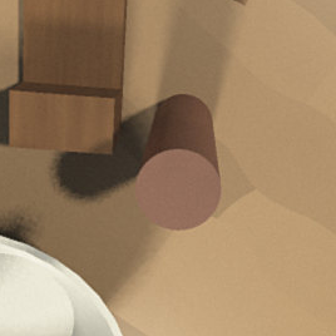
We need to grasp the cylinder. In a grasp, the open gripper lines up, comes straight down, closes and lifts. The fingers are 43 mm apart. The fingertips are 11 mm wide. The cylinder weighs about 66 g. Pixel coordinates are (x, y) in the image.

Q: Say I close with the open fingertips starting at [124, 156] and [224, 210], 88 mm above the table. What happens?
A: It's held firmly, and lifts cleanly.
